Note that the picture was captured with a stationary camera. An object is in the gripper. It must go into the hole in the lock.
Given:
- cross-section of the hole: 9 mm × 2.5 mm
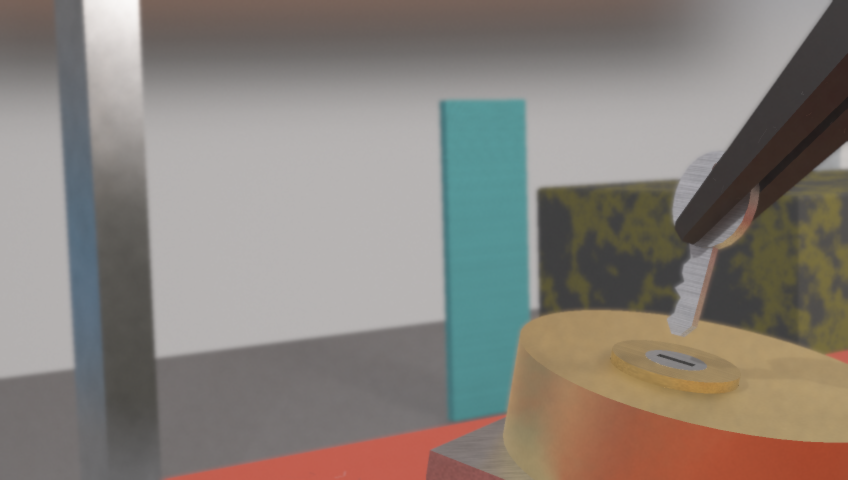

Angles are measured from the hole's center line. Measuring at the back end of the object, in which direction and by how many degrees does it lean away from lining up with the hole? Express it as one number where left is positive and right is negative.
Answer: -4°
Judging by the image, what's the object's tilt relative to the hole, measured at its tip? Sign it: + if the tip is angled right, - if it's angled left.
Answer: -4°
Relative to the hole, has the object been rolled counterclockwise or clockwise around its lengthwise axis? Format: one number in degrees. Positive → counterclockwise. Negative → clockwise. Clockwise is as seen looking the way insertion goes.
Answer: -25
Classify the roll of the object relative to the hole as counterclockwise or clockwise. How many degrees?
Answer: clockwise, 25 deg
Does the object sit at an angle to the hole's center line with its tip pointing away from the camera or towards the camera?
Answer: towards
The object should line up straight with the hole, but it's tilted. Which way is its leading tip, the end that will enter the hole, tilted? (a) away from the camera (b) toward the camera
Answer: b
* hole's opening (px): [675, 360]
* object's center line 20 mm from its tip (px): [700, 252]
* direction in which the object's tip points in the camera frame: [-0.26, 0.96, 0.00]
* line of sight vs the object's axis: 89 deg
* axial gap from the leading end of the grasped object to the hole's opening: 6.0 mm
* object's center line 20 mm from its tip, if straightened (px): [694, 252]
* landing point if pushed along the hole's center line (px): [673, 359]
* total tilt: 13 deg
